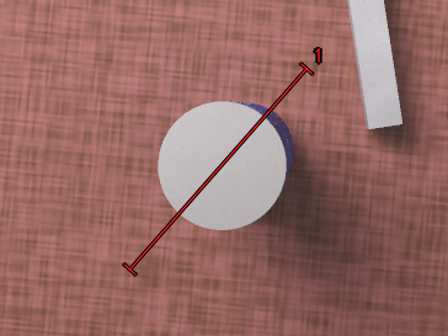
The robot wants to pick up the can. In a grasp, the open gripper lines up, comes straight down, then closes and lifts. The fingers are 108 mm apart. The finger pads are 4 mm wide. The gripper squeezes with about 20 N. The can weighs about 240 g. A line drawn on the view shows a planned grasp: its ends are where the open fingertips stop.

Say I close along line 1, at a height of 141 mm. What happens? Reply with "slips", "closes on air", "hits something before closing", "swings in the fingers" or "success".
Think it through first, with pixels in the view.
Open fingertips: (129, 269) and (306, 68)
Way in: clear.
Between the pads: nothing. They close 7 mm short of it.
Answer: closes on air
